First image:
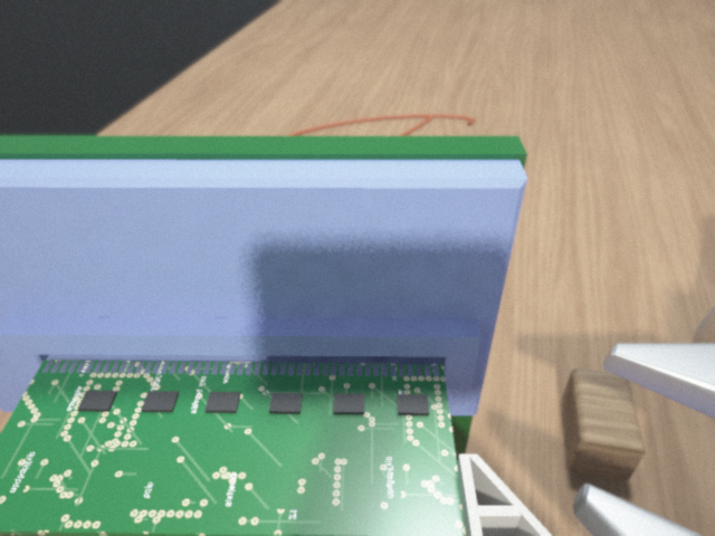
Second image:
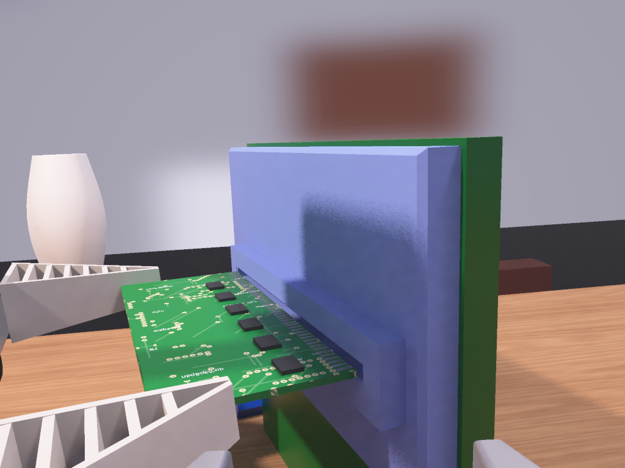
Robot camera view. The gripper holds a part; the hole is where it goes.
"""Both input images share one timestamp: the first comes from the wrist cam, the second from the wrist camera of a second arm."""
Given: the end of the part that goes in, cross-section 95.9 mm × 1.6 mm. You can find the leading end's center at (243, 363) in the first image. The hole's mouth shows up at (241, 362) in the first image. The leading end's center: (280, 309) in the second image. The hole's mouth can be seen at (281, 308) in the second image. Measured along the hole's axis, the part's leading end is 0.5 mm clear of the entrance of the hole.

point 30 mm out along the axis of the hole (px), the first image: (215, 476)
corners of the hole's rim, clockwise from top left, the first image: (39, 356), (443, 358), (442, 368), (44, 366)
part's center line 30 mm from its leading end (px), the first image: (216, 478)
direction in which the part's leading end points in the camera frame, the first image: [0.02, -0.63, 0.78]
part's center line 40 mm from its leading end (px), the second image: (137, 332)
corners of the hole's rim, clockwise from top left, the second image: (236, 267), (360, 365), (360, 381), (237, 277)
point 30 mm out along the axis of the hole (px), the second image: (177, 326)
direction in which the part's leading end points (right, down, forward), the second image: [0.92, -0.10, 0.38]
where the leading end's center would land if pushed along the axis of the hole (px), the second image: (281, 308)
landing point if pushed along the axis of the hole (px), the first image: (243, 362)

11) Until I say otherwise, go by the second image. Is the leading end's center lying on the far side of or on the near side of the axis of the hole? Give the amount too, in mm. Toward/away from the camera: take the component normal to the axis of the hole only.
near side, 0.4 mm

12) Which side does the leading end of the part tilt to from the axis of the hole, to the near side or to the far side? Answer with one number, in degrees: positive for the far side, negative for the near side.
0
